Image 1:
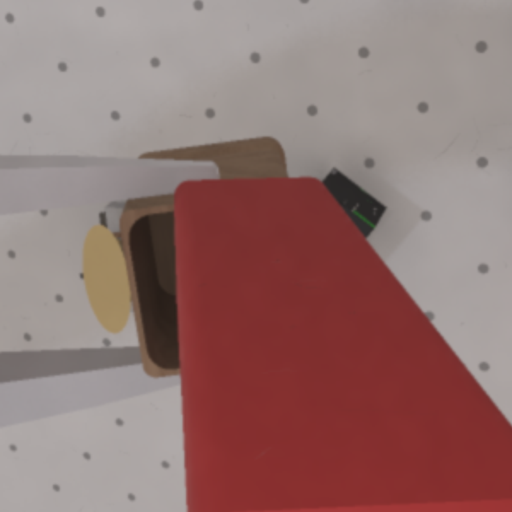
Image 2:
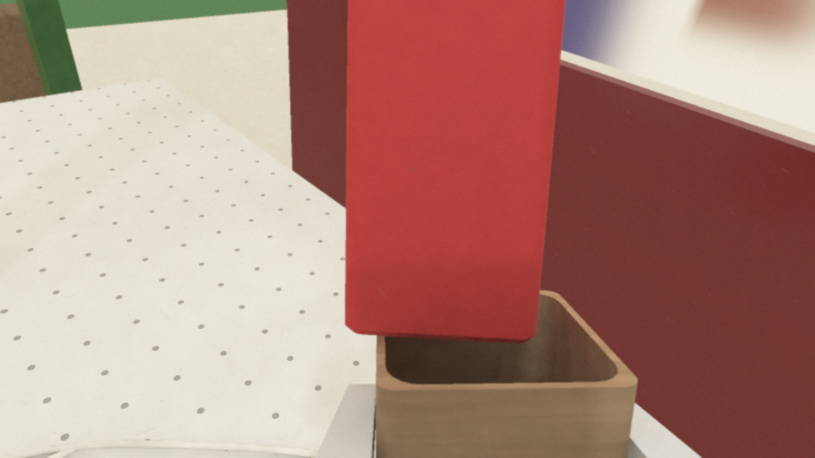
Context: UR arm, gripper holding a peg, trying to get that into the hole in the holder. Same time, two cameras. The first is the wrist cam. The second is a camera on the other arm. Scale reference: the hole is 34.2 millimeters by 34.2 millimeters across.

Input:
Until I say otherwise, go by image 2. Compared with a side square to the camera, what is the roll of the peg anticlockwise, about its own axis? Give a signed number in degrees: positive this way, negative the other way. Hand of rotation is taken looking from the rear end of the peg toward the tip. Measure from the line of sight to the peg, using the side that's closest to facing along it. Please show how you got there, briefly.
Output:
Across its tip, its midline runs from (363, 303) to (516, 311)
Square to the camera, that would run from (363, 303) to (516, 312)
So it's rolled about 1° anticlockwise
So: 1
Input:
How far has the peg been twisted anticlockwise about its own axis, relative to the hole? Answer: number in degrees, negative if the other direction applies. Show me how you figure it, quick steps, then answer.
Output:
Across its tip, its midline runs from (363, 303) to (516, 311)
Matched to the hole, that would run from (362, 306) to (514, 308)
So it's rolled about 7° clockwise
So: -7
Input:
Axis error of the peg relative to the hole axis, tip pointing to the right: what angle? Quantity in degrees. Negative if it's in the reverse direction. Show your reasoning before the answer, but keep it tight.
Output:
Tip at (439, 307)
50 mm back along its center line: (453, 17)
If it were straight, that would be at (449, 15)
The difference has a component of 3.4 px to the right
At about 6.21 px/mm, that's 3.4 / 6.21 = 0.5 mm
Its rear end leans asin(0.5 / 50) = 1° that way, so its tip points to the left
So: -1
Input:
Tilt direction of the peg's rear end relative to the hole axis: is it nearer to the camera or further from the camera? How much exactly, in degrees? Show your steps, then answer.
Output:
If it were straight, the peg would be seen about 67° from end-on
It's seen about 70° from end-on
Its rear end leans 70 - 67 = 3° further from the camera, so its tip points nearer to the camera
So: further, 3°
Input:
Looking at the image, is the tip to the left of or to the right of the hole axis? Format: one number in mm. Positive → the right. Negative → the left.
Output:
-8.3
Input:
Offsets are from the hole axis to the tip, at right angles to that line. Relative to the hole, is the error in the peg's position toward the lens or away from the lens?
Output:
Away from the lens
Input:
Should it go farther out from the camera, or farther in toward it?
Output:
Farther in toward the camera, 5.9 mm.
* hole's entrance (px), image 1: (219, 286)
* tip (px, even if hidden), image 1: (249, 250)
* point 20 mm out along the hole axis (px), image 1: (220, 317)
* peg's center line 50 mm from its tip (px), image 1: (278, 337)
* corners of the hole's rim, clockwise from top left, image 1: (124, 217), (291, 195), (309, 351), (150, 372)
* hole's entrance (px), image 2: (485, 329)
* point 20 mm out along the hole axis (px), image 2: (492, 214)
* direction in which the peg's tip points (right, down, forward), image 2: [-0.04, 0.98, 0.20]
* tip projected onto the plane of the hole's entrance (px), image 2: (439, 312)
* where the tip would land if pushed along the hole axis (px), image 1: (249, 248)
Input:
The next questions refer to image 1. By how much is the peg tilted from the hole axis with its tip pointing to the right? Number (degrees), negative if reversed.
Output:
-3
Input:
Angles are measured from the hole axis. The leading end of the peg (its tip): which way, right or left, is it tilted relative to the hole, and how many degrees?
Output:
Left, 3°
